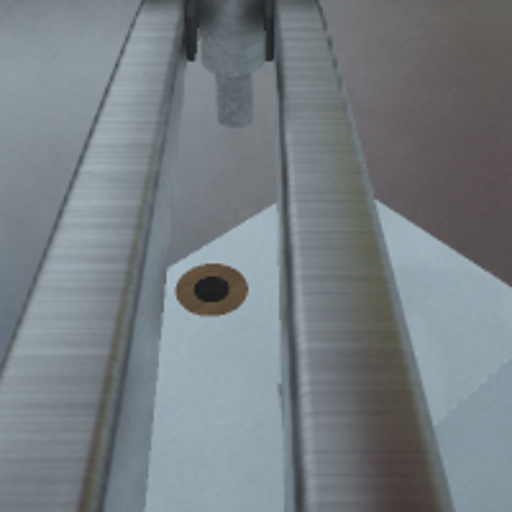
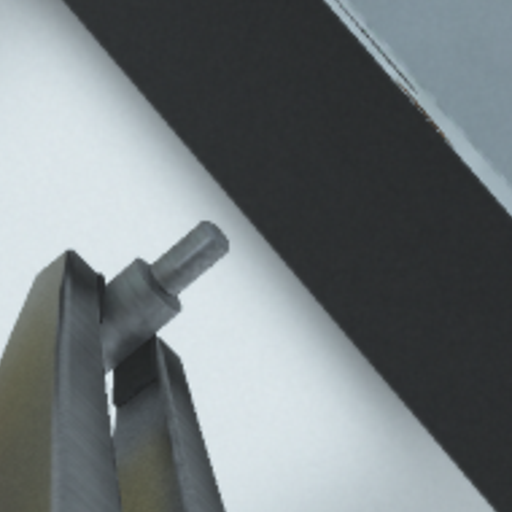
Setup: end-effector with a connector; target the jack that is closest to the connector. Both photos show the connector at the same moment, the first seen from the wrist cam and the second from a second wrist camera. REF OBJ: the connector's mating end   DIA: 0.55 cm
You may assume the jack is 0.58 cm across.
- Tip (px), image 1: (235, 121)
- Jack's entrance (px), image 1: (211, 289)
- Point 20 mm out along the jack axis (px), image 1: (209, 187)
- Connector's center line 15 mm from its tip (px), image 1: (232, 35)
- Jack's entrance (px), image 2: (423, 111)
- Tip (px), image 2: (219, 232)
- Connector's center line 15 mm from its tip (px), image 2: (137, 303)
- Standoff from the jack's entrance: 30.4 mm
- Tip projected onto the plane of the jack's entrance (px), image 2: (400, 84)
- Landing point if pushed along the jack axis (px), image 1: (236, 279)
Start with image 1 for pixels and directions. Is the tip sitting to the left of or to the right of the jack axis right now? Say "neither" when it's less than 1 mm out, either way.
Right
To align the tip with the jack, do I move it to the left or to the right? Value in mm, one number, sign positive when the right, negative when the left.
-4.0
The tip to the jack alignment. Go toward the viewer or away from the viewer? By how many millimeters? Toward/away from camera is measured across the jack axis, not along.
2.1 mm toward
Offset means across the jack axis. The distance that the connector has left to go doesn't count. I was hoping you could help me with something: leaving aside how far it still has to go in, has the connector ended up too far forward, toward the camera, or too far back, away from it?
back
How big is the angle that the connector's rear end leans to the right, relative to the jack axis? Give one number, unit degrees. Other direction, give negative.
-1
